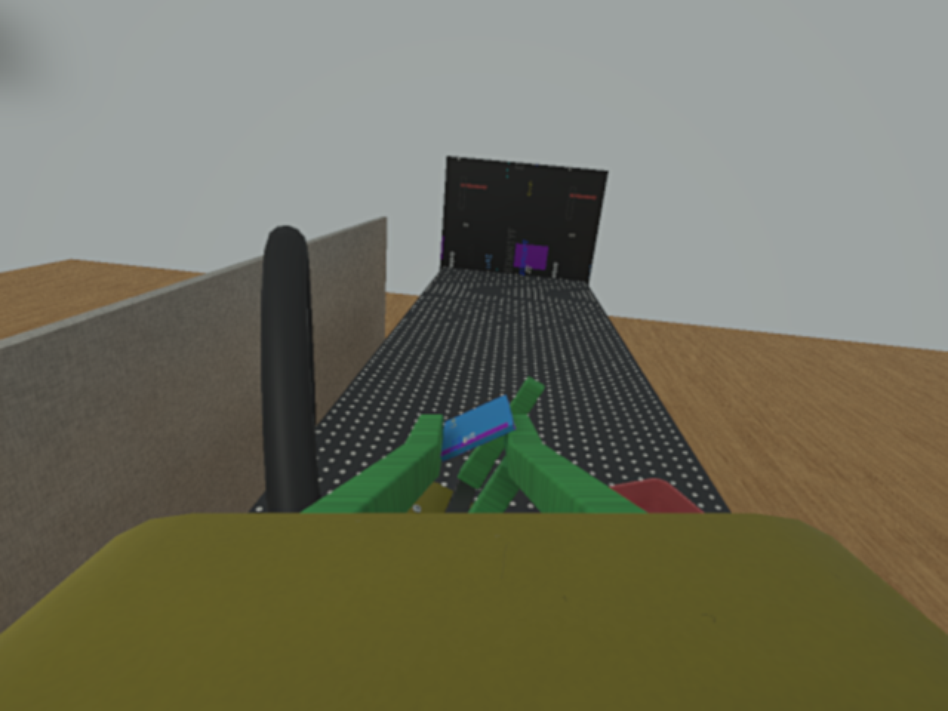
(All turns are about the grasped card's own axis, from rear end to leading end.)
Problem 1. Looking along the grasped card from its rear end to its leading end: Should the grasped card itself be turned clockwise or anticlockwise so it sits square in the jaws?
Clockwise
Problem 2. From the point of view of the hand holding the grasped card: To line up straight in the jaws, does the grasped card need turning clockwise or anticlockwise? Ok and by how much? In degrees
Clockwise, 25°
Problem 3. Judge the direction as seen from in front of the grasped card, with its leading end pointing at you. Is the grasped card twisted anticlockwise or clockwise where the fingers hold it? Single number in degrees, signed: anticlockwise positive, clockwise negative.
-25
